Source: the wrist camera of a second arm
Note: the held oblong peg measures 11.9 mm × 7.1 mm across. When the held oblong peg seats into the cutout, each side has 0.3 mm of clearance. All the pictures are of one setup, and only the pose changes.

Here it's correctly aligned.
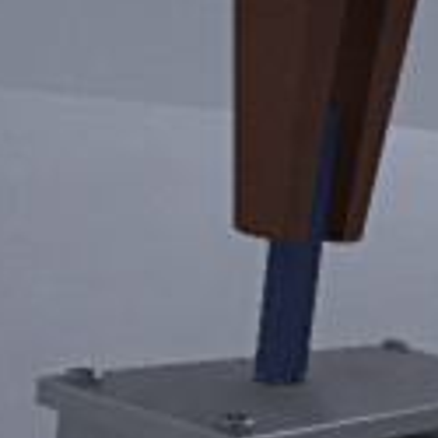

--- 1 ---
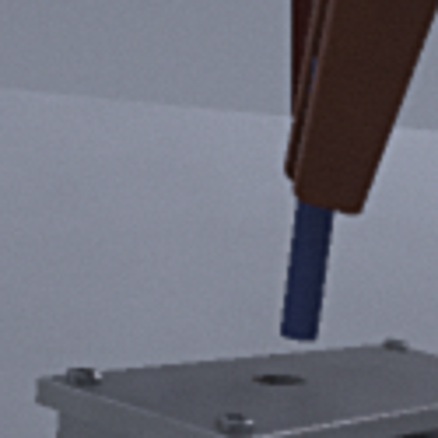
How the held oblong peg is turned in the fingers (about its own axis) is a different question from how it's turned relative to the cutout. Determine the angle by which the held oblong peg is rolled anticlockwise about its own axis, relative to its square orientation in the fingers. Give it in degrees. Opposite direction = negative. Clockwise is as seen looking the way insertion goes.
-9
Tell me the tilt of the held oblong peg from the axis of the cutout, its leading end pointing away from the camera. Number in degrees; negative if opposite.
2
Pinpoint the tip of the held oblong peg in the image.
[299, 334]
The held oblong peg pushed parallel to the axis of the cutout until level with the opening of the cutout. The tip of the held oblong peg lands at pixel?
[293, 383]
